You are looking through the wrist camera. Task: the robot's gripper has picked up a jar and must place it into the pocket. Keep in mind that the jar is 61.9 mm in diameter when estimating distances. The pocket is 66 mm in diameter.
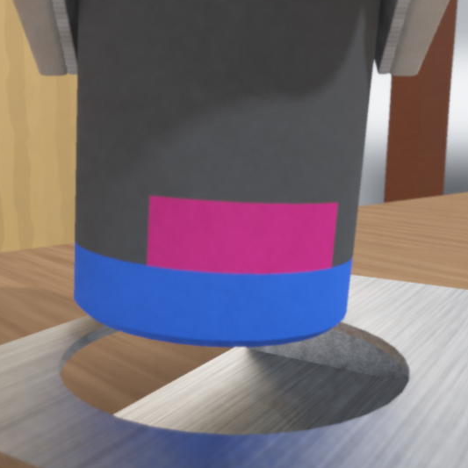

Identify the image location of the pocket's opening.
(232, 354)

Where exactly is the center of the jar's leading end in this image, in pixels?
(209, 304)

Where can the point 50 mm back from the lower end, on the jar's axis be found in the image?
(223, 81)

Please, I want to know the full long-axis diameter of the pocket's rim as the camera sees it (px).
349 px

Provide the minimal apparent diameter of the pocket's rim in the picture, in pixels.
126 px

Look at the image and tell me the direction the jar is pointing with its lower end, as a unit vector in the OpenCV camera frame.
[-0.06, 0.98, 0.20]

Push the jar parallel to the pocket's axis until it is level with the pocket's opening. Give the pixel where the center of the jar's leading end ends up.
(209, 317)

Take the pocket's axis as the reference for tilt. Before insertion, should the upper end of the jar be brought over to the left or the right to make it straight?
left

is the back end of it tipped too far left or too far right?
right

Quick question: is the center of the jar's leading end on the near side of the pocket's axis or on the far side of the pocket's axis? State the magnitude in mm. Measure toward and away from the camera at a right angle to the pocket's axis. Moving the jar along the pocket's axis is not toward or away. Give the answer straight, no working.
Far side, 24.3 mm

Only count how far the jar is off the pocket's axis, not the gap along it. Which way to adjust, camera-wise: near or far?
Near.
